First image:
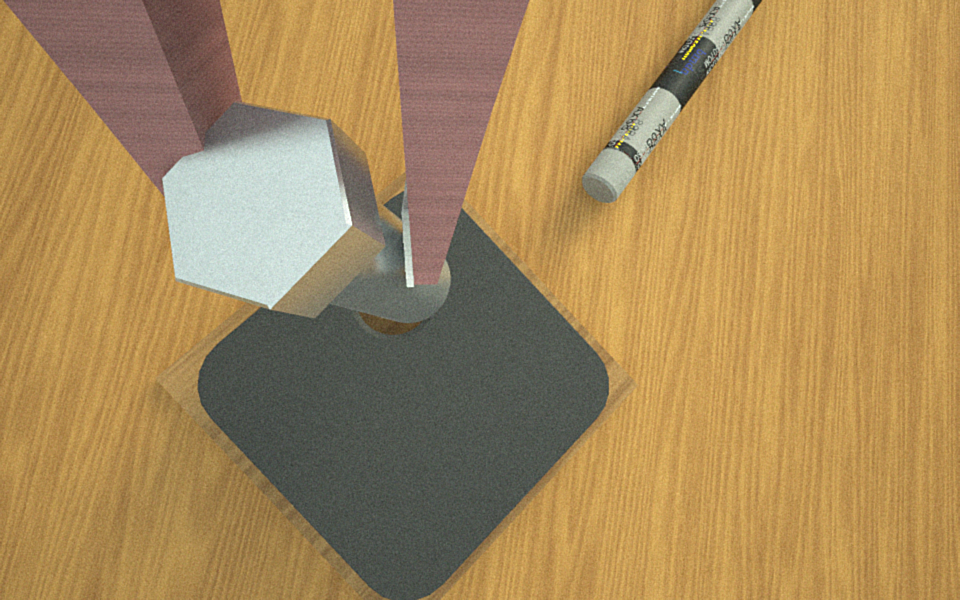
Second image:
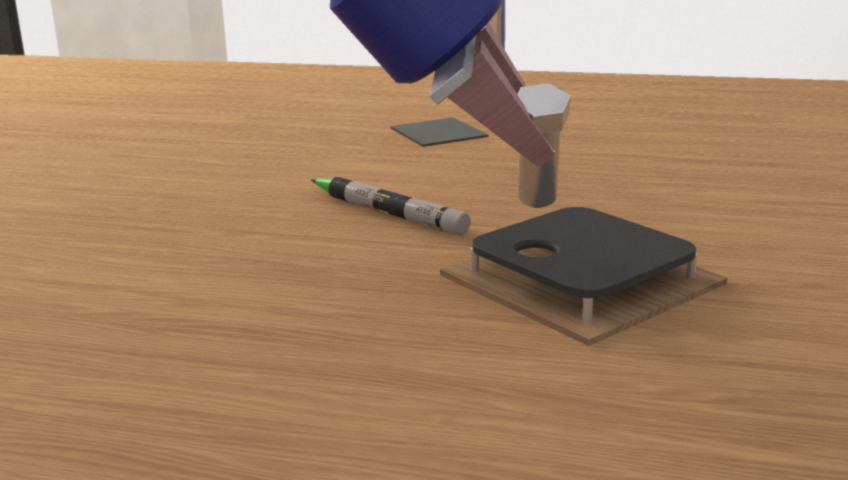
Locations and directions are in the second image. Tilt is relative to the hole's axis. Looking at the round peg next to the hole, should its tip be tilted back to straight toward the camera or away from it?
Its tip should be tilted back toward the camera.

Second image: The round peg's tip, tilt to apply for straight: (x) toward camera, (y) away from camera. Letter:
x

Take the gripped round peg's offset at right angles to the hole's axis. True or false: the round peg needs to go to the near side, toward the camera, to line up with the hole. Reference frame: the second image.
True

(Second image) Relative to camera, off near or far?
Far
